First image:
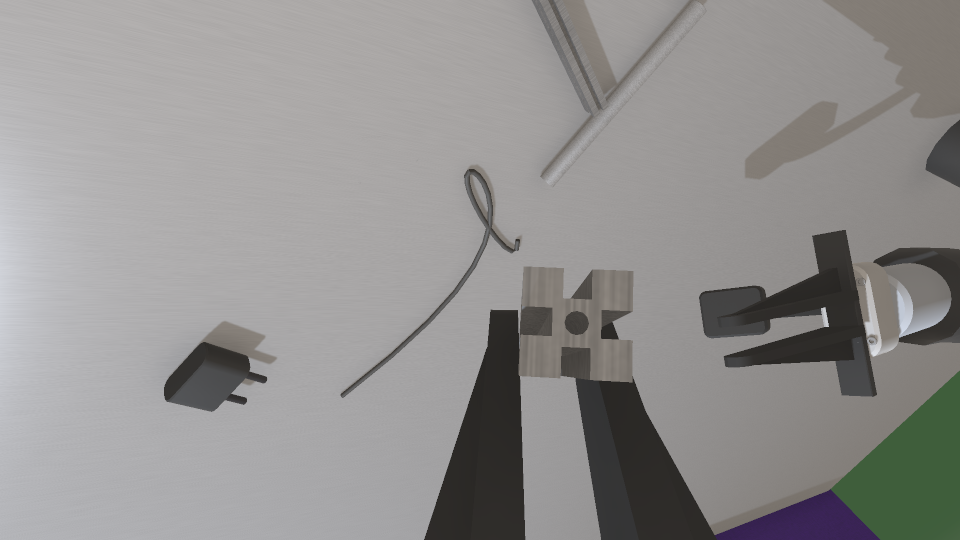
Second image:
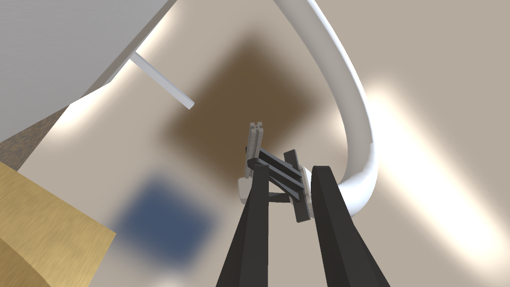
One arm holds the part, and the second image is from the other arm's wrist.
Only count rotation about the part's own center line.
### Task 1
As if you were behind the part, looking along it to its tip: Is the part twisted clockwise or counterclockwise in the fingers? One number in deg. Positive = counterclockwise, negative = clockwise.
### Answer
-2
